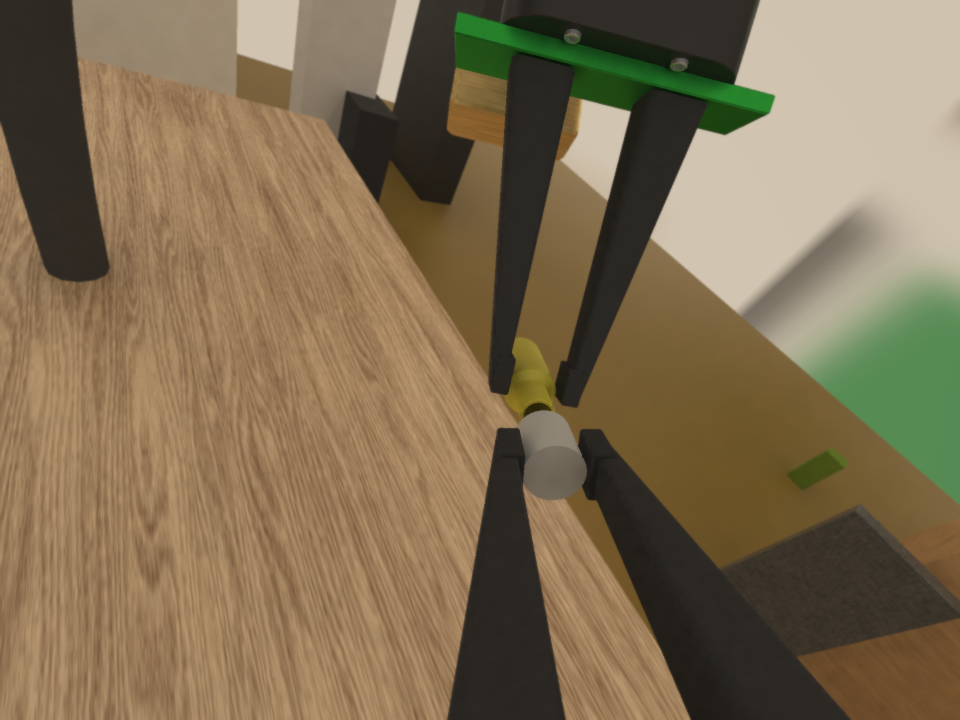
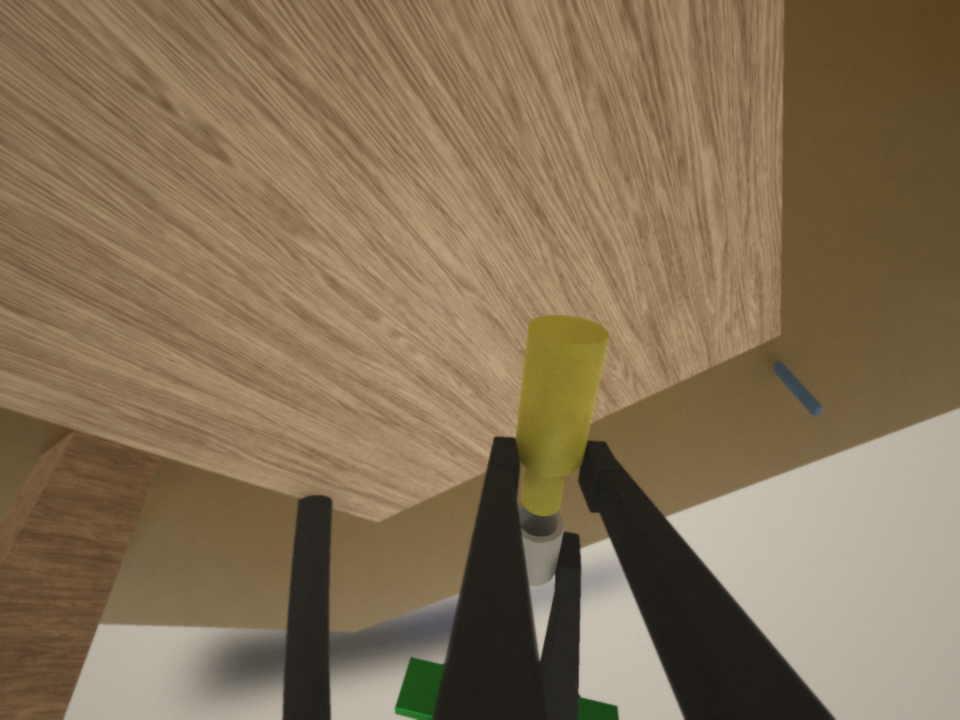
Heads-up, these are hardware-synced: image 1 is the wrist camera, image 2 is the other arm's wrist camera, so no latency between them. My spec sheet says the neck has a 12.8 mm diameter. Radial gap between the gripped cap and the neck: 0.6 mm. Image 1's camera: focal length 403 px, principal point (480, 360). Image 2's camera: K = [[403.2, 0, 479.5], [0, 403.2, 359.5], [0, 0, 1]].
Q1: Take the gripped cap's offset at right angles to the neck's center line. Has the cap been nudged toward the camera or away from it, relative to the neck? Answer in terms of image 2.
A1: Away from it
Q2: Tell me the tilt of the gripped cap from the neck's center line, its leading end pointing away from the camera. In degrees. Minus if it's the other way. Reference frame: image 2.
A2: 0
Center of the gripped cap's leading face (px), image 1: (542, 434)
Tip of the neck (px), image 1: (537, 415)
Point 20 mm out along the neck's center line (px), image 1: (547, 446)
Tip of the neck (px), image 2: (540, 501)
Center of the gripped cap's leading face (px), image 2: (537, 519)
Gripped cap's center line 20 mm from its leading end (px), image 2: (531, 559)
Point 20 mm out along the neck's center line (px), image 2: (533, 543)
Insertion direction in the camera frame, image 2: [0.05, -0.90, -0.44]
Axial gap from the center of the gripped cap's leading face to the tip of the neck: 10 mm
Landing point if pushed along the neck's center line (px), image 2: (540, 497)
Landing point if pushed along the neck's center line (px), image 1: (537, 419)
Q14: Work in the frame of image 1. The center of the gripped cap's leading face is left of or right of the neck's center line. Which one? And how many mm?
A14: Left, 1 mm
